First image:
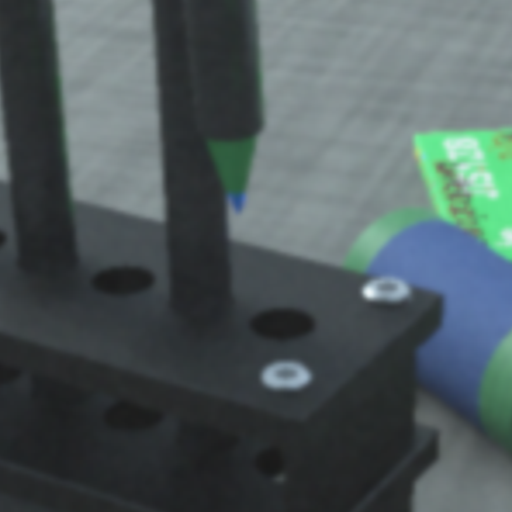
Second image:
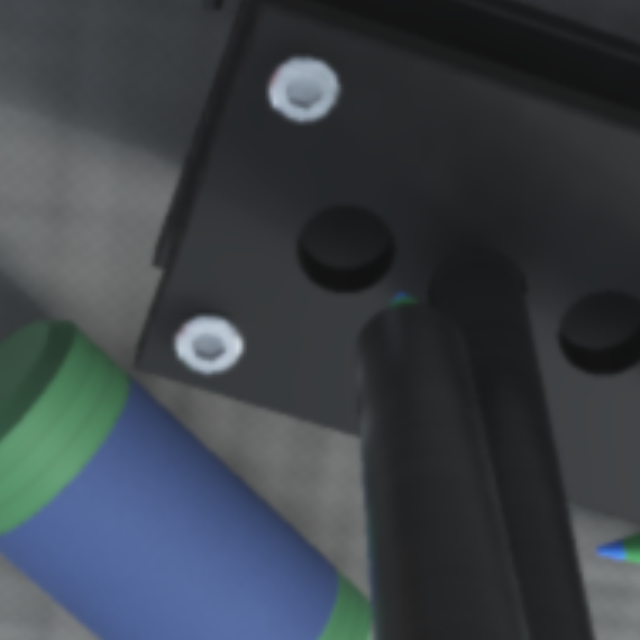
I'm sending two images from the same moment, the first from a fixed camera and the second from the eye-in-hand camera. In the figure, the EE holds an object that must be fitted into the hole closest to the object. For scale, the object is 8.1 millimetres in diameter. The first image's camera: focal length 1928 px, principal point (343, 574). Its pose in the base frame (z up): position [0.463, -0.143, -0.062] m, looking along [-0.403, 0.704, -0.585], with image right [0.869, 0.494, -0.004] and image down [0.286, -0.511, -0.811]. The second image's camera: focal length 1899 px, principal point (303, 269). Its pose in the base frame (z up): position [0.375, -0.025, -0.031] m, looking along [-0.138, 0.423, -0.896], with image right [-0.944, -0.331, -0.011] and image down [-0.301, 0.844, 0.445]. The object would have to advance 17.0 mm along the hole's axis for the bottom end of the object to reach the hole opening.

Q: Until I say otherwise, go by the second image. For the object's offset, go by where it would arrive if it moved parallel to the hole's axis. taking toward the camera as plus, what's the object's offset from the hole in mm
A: +3.8 mm
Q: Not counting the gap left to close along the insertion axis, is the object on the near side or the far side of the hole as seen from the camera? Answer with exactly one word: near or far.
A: near
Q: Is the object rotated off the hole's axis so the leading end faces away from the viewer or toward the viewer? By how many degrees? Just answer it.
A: Away, 7°
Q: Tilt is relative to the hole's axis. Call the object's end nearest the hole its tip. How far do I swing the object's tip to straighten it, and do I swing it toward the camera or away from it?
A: 7°, toward the camera
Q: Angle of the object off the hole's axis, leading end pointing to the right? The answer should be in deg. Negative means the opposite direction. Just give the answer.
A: -1
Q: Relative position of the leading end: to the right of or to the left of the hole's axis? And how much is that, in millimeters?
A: Right, 4.4 mm
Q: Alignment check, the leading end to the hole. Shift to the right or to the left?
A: Left
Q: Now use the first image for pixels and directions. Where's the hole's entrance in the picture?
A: (282, 323)
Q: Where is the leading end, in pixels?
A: (238, 211)
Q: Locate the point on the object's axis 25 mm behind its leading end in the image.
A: (222, 18)
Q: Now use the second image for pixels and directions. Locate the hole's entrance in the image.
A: (345, 249)
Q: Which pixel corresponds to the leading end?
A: (401, 298)
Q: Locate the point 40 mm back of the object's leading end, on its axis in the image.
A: (436, 539)
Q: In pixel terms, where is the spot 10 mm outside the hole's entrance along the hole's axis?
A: (346, 302)
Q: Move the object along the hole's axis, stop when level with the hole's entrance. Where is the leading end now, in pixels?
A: (394, 207)
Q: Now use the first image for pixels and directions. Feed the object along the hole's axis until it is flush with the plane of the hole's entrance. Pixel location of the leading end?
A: (243, 336)
